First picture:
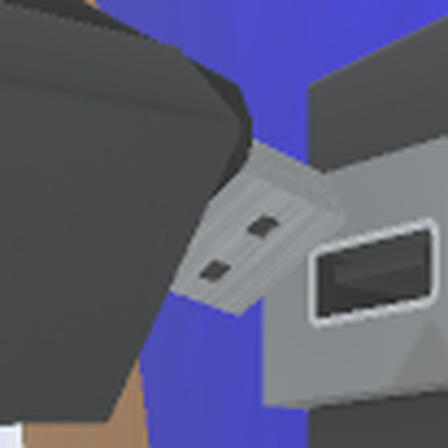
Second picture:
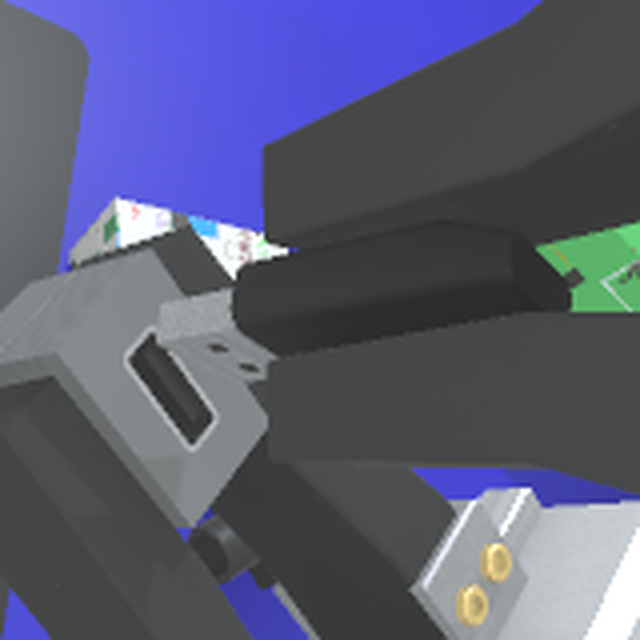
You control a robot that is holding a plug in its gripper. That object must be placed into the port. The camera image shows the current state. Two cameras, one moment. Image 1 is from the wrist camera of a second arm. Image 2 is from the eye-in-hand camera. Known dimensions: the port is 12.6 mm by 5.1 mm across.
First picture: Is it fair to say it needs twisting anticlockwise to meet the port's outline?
No
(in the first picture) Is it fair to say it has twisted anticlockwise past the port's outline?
Yes
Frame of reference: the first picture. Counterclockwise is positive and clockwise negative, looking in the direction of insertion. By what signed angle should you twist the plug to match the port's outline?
-29°
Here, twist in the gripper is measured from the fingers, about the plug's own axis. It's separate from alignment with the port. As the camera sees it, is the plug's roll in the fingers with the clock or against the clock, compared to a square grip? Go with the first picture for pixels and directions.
with the clock
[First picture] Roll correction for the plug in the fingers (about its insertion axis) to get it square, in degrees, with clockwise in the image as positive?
-16°
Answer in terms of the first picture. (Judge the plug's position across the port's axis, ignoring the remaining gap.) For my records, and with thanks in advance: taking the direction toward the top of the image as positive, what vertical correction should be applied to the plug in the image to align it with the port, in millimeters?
-0.6 mm
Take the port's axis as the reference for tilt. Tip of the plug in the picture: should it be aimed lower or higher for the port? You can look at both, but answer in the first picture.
higher
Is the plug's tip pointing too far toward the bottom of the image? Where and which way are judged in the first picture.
Yes
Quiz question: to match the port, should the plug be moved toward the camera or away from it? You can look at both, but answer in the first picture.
Toward it
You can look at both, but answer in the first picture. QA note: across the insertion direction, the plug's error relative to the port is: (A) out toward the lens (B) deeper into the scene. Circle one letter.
B
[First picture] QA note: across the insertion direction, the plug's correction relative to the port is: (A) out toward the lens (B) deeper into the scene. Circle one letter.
A
